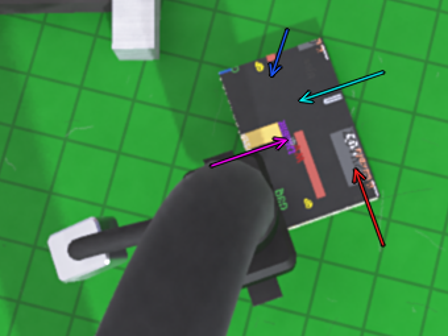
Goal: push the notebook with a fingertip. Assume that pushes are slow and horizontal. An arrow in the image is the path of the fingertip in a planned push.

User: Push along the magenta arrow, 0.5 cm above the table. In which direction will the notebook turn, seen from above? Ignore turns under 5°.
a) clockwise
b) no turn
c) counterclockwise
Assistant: b
